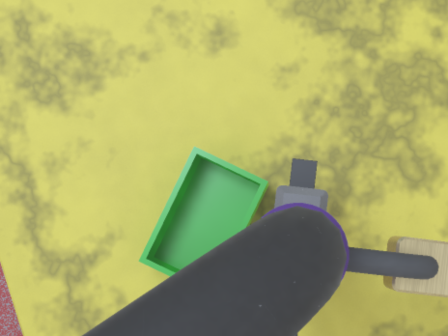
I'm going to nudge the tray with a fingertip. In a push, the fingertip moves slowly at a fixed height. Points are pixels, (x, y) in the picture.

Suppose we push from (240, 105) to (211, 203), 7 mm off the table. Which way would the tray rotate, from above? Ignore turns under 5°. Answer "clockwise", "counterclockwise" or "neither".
neither

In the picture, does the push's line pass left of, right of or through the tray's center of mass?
Through it

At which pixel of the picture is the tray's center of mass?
(206, 221)

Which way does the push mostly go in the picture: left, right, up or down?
down
